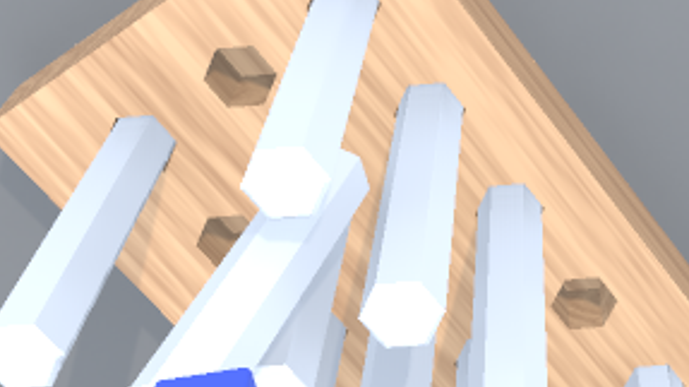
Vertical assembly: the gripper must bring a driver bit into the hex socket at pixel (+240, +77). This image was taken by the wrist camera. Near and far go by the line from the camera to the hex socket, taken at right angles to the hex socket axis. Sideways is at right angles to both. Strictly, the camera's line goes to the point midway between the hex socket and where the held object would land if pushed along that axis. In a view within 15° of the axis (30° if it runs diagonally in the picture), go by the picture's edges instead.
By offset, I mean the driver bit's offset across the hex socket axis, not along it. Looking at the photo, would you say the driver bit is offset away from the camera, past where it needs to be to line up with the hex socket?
No
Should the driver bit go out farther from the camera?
Yes
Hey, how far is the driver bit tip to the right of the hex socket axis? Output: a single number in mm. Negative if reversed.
+11.4
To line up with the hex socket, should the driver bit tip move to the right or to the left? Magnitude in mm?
11.4 mm left
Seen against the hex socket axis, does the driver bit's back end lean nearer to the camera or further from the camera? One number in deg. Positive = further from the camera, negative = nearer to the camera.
+18
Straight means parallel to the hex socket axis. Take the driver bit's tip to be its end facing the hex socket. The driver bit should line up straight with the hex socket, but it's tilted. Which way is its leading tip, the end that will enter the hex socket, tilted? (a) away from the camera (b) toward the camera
b
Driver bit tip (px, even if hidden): (336, 169)
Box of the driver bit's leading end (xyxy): [307, 143, 365, 194]
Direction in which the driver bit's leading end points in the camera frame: [0.27, -0.57, 0.77]
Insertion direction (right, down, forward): [-0.05, -0.42, 0.91]
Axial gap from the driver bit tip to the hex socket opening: 22.1 mm
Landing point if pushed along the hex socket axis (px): (361, 72)
